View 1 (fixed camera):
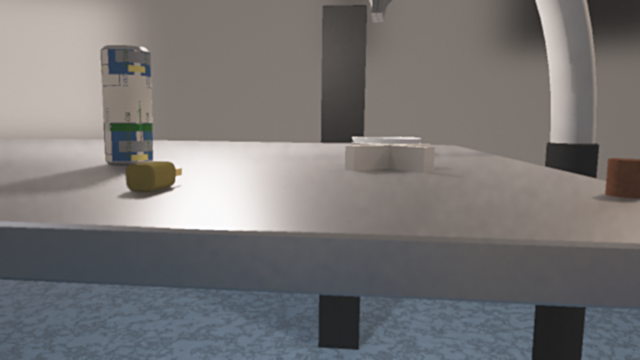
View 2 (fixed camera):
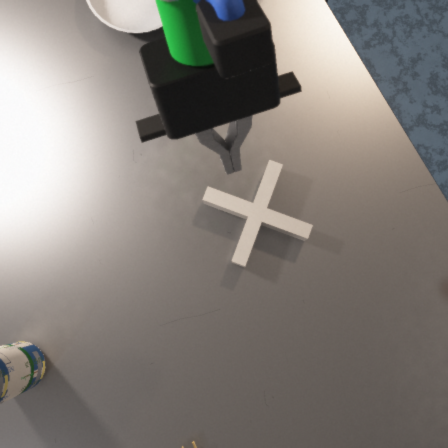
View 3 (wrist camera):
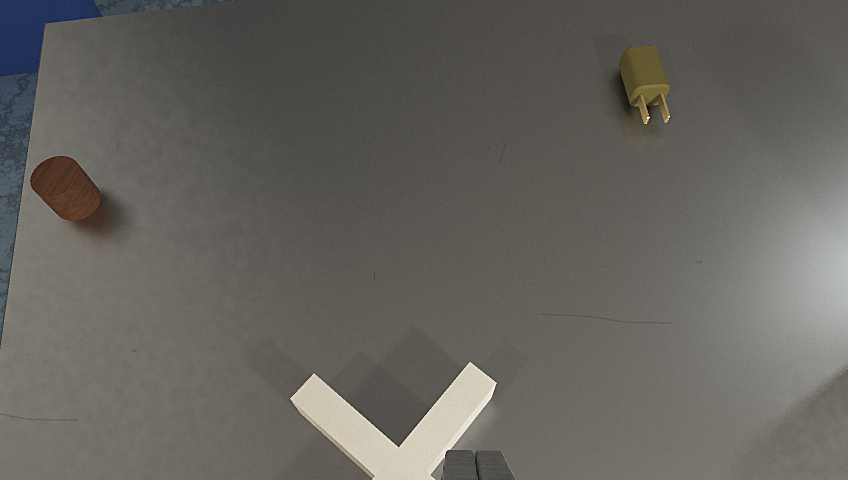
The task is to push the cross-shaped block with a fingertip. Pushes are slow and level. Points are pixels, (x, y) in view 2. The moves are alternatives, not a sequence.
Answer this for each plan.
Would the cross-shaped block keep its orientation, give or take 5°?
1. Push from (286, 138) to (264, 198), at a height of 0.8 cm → Yes
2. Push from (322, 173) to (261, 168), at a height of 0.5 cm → No
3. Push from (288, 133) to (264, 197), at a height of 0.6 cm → Yes
